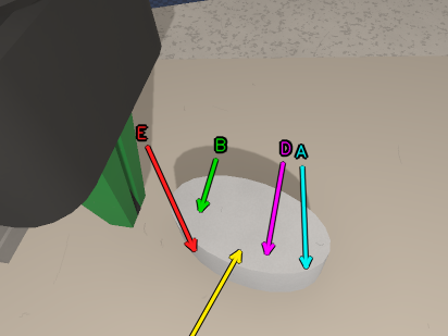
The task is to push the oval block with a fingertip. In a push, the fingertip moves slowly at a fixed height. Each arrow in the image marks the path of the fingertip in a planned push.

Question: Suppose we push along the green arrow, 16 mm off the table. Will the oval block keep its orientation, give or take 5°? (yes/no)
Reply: no
